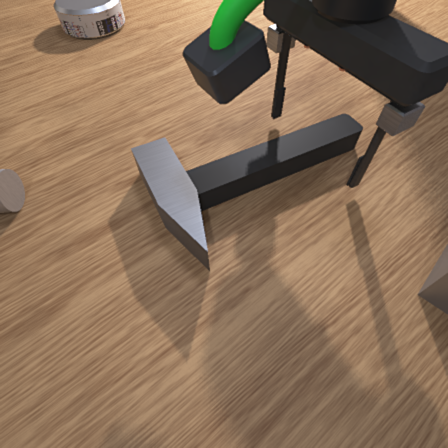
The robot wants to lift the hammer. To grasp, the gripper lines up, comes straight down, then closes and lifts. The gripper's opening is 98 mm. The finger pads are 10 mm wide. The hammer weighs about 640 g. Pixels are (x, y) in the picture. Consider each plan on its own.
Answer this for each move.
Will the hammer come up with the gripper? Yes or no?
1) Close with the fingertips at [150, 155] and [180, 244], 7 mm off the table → No
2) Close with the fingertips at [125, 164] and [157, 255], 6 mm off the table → No
